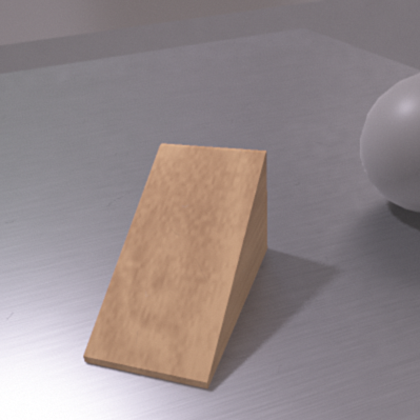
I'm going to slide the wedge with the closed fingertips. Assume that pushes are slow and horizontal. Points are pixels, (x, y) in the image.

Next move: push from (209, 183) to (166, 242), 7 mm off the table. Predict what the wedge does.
It slides, and turns counterclockwise by about 30° (seen from above).
